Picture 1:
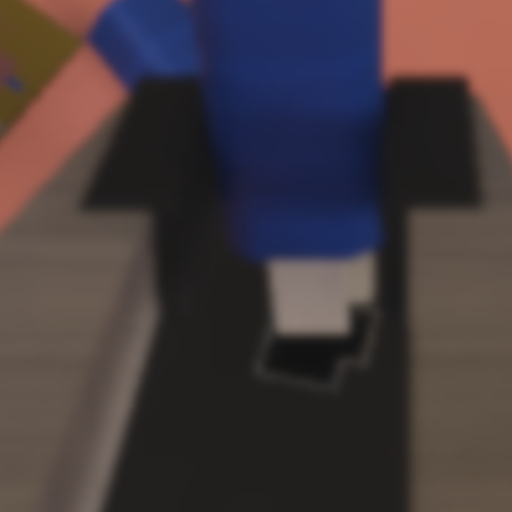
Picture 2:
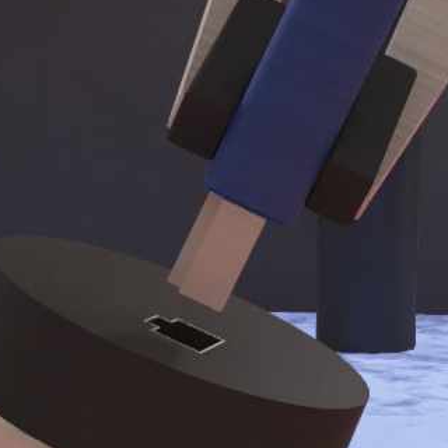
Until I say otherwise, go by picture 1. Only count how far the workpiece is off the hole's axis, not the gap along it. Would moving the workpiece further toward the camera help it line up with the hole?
Yes

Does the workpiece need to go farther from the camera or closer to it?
Closer to the camera, by 1.1 mm.

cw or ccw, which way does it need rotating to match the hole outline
cw

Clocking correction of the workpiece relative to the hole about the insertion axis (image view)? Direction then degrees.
CW 12 deg

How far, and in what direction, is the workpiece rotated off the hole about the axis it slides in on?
12 degrees counterclockwise

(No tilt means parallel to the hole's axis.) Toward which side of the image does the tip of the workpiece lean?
Right
